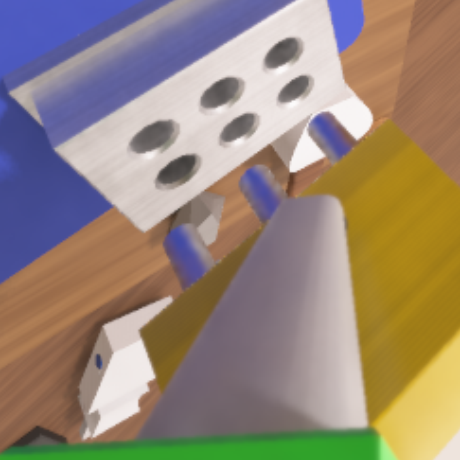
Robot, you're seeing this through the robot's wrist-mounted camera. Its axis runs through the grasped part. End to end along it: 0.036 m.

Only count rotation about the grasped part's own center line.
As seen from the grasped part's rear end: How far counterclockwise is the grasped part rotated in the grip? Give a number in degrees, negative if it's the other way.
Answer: 5
